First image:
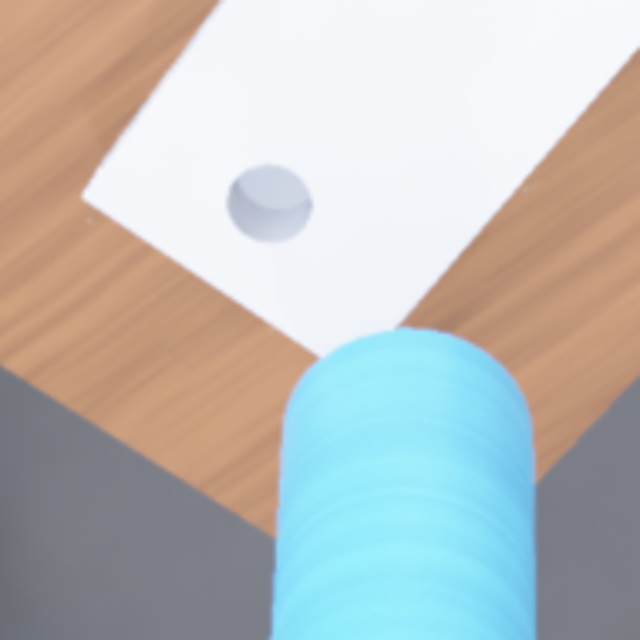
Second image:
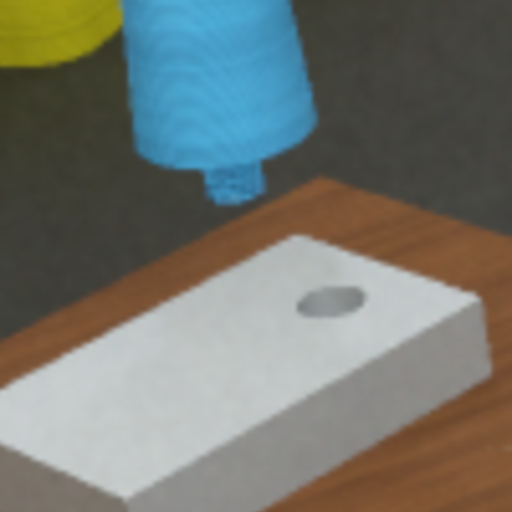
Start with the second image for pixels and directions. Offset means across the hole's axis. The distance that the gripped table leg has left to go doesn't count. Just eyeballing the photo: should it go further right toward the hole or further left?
It should go further right.
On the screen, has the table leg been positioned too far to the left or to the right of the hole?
It has been positioned too far to the left.
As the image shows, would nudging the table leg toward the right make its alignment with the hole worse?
No
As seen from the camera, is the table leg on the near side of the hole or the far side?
far
